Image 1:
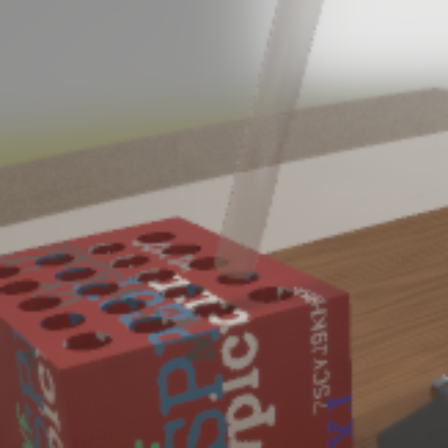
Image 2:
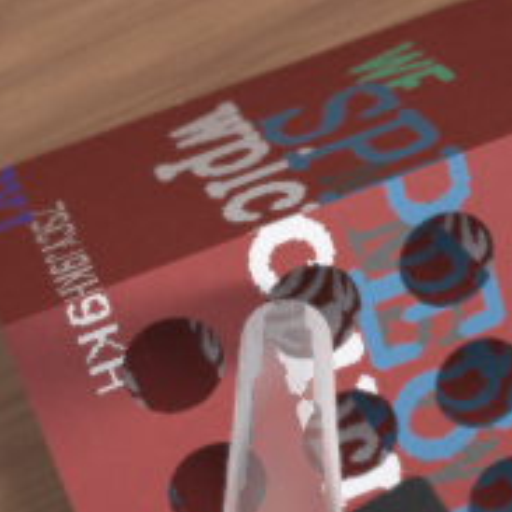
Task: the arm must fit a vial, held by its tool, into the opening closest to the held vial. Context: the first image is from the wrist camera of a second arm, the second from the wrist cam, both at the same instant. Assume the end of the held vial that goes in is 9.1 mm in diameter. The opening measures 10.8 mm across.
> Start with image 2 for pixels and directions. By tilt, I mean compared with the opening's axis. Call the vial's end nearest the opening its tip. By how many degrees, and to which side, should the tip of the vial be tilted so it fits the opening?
15° to the left
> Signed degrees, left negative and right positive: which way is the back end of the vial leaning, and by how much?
-15°
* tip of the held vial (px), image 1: [233, 271]
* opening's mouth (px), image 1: [212, 309]
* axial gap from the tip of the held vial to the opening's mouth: 8.8 mm
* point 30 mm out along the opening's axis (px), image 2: [401, 434]
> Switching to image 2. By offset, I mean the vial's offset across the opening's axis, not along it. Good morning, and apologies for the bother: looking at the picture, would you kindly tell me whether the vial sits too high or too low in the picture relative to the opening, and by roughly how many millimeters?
Too high, by 1.1 mm
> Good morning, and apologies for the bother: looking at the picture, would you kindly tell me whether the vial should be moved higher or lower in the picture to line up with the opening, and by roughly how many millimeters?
Lower, by 1.1 mm
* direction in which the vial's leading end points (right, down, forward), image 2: [-0.03, -0.30, 0.95]
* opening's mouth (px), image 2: [312, 312]
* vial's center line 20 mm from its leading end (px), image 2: [285, 406]
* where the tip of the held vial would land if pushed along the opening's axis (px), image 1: [235, 307]
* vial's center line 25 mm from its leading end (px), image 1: [258, 166]
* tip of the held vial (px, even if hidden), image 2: [286, 340]
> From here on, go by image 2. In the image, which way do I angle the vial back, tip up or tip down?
Tip up
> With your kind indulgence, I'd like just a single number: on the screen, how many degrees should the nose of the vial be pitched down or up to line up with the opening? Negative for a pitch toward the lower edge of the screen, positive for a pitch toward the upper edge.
+6°
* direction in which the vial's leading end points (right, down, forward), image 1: [-0.25, 0.87, 0.42]
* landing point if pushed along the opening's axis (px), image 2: [264, 308]
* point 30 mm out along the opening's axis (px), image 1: [203, 181]
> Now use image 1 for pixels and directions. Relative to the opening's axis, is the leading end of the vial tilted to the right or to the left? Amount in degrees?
16° left
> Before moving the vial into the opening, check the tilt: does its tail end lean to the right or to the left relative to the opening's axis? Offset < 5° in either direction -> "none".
right
